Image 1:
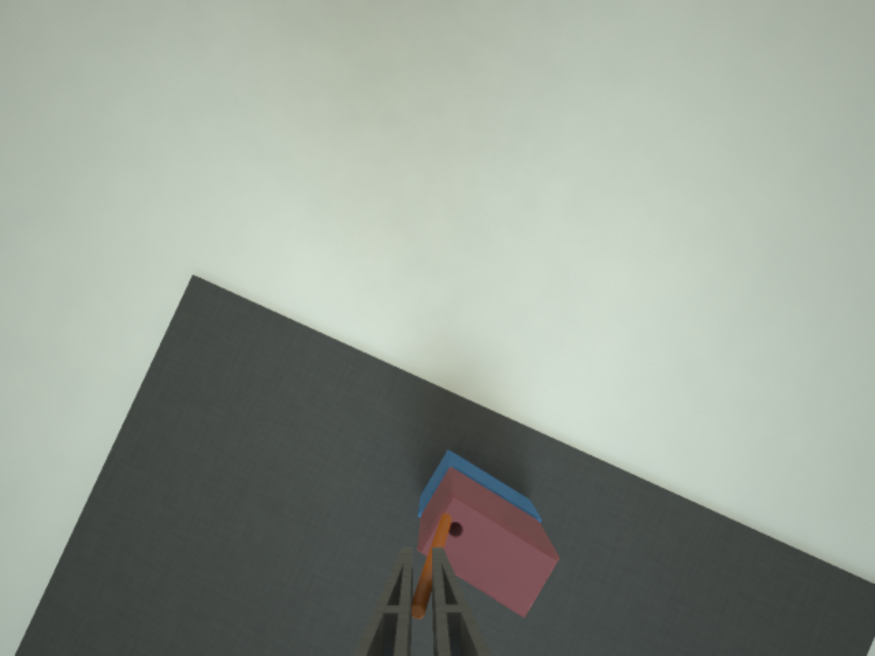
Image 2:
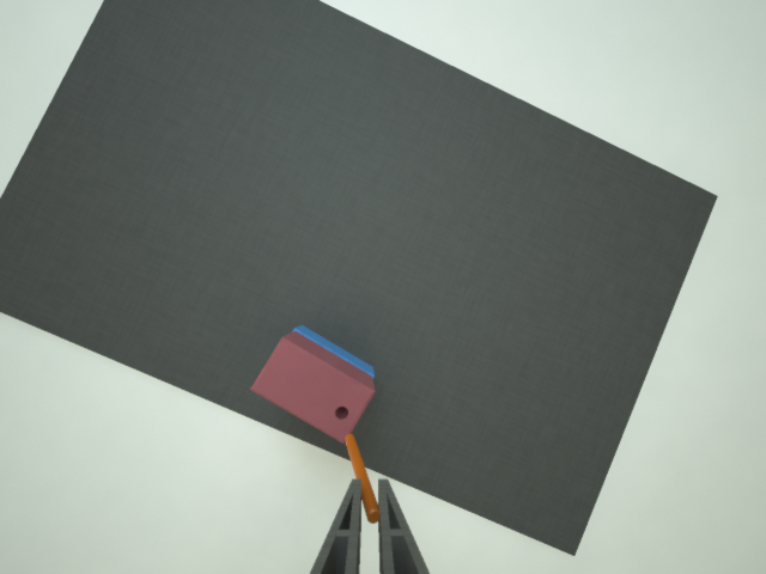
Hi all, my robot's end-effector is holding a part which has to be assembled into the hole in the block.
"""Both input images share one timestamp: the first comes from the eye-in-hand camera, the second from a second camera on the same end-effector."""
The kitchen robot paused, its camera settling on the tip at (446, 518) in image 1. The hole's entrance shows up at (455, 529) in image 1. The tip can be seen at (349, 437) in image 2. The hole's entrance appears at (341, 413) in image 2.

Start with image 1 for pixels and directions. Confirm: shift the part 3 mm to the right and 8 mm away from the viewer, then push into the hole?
Not yet. Swing the part's back end 9° to the right, pivoting on its tip. Then make that move, and guide it straight in.

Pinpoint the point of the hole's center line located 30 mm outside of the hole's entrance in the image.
(459, 578)

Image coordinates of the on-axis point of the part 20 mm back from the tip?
(437, 546)

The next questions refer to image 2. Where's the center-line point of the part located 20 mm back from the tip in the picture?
(357, 461)

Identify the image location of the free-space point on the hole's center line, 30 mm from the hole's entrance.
(337, 443)

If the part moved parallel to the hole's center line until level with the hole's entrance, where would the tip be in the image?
(349, 430)

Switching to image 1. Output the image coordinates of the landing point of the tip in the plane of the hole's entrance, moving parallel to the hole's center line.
(446, 509)

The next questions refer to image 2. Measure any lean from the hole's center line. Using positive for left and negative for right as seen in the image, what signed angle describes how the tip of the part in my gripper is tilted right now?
9°

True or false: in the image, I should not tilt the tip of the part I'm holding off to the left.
True
